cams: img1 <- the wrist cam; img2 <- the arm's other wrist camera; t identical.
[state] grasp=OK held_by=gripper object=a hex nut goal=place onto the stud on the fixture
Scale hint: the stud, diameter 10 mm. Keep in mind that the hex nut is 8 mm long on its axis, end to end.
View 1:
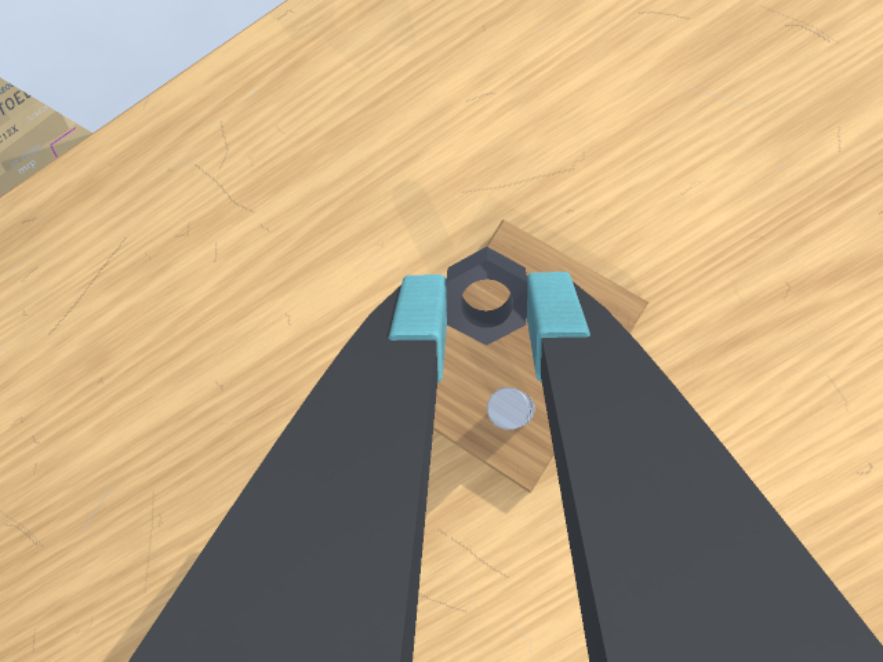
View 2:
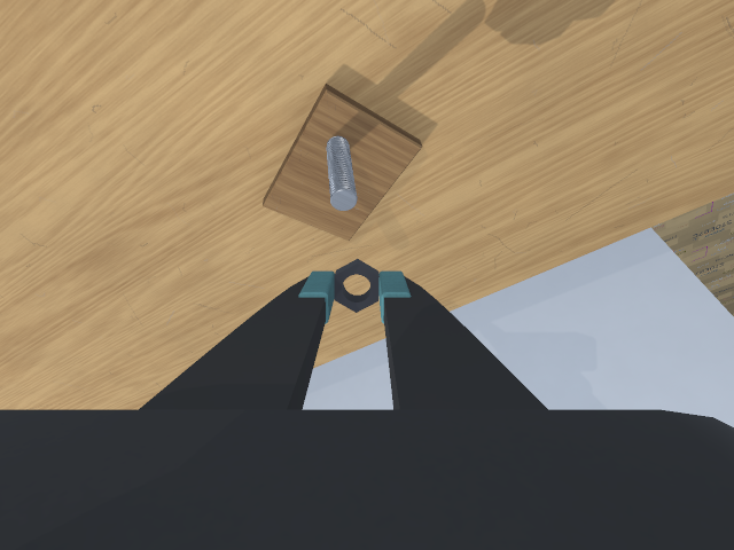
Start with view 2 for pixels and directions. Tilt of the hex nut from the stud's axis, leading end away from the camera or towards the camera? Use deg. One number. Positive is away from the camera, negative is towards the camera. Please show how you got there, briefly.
If it were straight, the hex nut would be seen about 48° from end-on
It's seen about 16° from end-on
Its rear end leans 48 - 16 = 32° towards the camera, so its leading end points away from the camera
Answer: 32
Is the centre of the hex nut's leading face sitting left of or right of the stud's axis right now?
right
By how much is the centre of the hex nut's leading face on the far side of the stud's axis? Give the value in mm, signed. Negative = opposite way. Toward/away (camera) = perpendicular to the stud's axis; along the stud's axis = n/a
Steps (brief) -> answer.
Leading end at (357, 282), stud at (343, 200)
Gap along the axis ≈ 17.6 mm
Pushed straight on, it lands at (353, 250)
Its miss has a component of 50.1 px away from the camera
Scale that way ≈ 1.99 px/mm
Offset = 50.1 / 1.99 = 25.2 mm
Answer: 25.2
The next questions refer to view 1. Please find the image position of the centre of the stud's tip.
(507, 408)
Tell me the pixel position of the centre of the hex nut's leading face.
(486, 287)
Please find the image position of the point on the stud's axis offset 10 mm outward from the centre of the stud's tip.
(504, 408)
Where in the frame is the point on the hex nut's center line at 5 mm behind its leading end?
(486, 297)
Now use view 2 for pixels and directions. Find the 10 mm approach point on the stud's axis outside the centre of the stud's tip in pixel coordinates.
(345, 218)
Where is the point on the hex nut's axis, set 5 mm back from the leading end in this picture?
(356, 285)
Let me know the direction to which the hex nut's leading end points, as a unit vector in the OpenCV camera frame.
[0.00, -0.26, 0.97]
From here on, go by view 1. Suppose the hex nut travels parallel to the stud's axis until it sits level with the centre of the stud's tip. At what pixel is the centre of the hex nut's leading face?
(493, 300)
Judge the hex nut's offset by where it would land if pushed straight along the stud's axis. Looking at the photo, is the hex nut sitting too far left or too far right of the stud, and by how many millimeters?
Too far left, 3.1 mm
